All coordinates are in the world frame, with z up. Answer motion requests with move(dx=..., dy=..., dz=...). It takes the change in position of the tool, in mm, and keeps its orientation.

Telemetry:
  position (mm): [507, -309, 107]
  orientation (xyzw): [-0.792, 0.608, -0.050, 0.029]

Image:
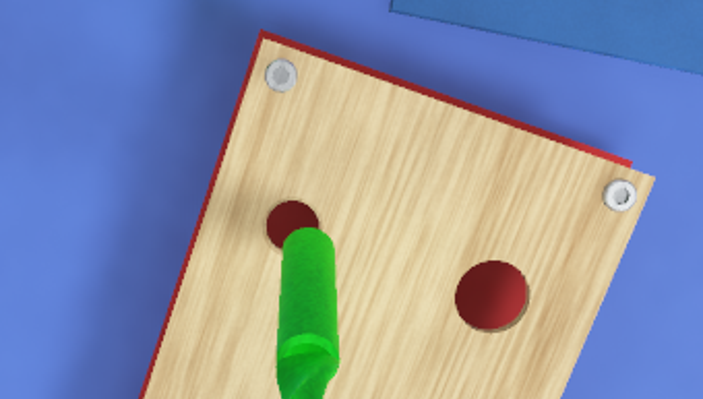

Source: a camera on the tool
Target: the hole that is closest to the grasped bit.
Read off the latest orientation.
[-0.792, 0.608, -0.050, 0.029]
